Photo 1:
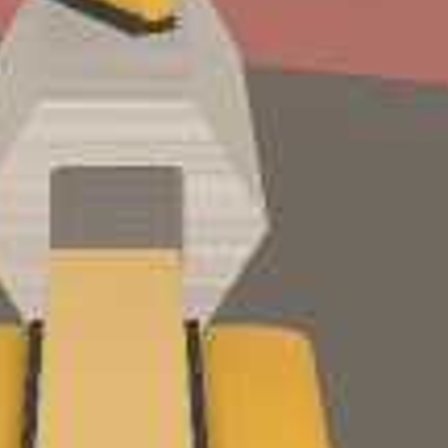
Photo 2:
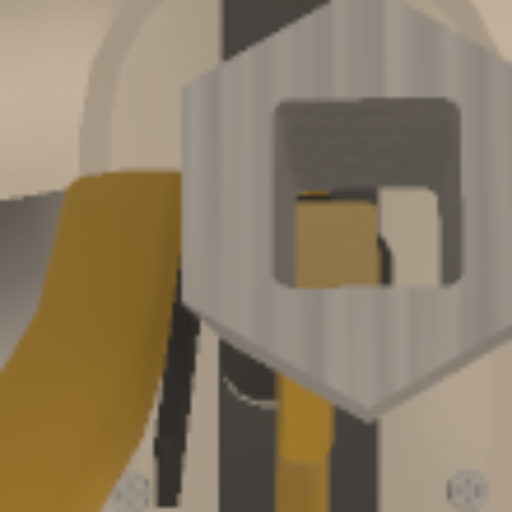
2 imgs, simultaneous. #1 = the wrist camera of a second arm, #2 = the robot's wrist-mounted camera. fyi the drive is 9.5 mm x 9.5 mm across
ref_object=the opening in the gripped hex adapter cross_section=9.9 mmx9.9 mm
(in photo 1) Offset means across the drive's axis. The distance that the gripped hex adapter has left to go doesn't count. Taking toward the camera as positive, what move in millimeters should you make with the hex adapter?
-4 mm

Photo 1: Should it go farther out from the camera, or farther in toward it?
Farther out from the camera, 4 mm.

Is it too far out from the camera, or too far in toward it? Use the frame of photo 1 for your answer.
Too far in toward the camera, 4 mm.

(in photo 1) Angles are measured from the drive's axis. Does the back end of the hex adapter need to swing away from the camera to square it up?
No

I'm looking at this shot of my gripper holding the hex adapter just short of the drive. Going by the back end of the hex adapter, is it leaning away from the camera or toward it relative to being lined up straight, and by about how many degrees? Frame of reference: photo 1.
Away from the camera, 2°

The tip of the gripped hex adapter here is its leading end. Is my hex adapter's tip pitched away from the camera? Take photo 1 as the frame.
No.
